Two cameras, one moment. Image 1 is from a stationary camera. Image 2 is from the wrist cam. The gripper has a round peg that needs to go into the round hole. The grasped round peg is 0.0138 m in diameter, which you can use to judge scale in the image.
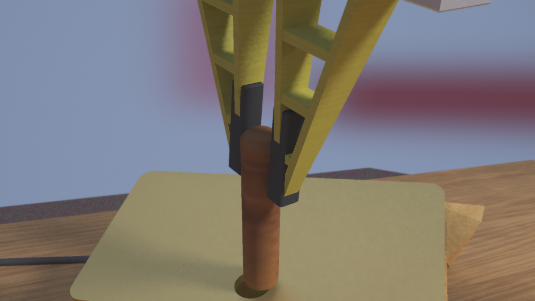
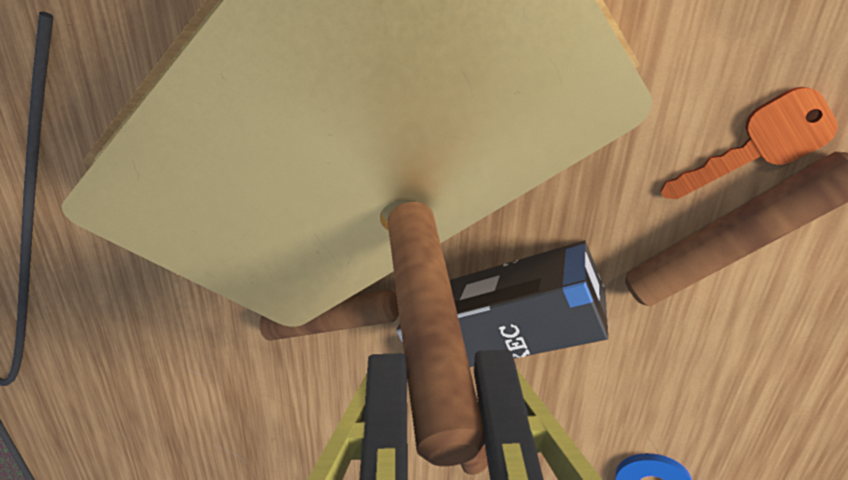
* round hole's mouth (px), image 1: x=252, y=284
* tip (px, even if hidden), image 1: x=260, y=280
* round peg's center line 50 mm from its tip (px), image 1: x=261, y=182
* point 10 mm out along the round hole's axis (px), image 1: x=249, y=266
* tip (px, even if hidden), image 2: x=410, y=215
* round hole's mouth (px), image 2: x=403, y=218
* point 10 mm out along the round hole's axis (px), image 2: x=403, y=242
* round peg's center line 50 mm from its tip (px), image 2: x=436, y=361
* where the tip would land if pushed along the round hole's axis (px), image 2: x=410, y=211
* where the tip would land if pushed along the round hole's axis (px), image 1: x=261, y=283

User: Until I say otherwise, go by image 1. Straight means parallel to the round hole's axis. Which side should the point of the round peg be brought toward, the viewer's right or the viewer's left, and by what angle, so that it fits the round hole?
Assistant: The viewer's right, 6°

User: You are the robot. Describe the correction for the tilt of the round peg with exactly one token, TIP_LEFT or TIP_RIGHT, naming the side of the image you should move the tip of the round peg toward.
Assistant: TIP_RIGHT

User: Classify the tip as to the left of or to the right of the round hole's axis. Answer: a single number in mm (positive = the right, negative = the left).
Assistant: 3.5

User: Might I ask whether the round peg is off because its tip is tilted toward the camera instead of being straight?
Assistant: No

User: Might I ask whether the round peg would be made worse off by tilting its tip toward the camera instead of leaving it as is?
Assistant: No
